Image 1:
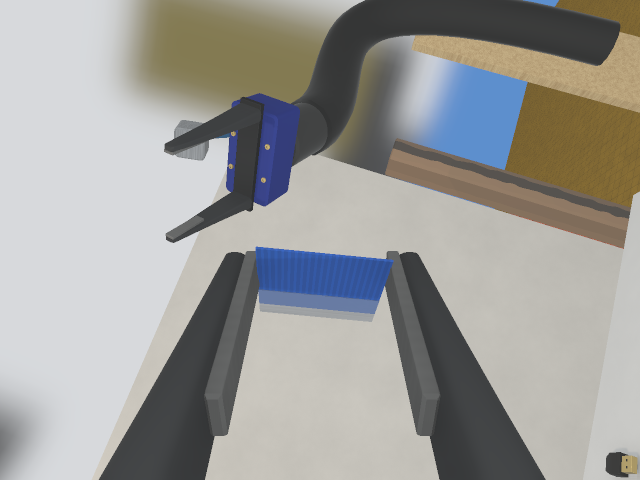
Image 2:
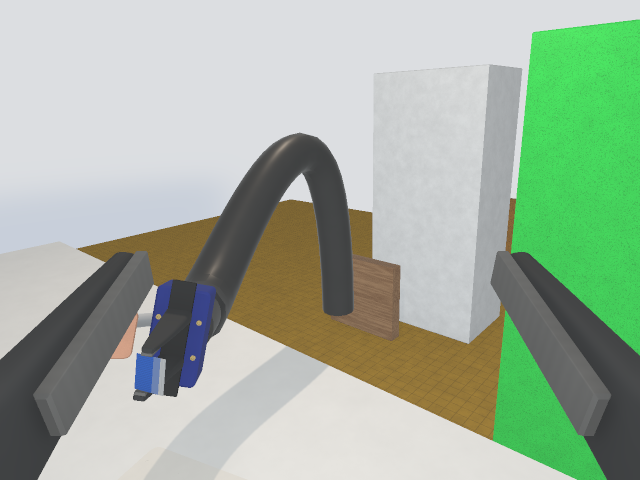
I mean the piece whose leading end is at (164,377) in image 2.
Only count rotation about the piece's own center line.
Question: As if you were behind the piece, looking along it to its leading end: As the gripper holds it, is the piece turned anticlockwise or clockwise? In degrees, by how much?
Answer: clockwise, 4°
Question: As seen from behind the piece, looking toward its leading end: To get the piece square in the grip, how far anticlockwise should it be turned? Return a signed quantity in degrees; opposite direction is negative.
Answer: +4
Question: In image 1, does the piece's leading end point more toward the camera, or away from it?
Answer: away
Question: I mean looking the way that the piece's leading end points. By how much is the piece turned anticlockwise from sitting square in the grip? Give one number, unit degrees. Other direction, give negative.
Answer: -4
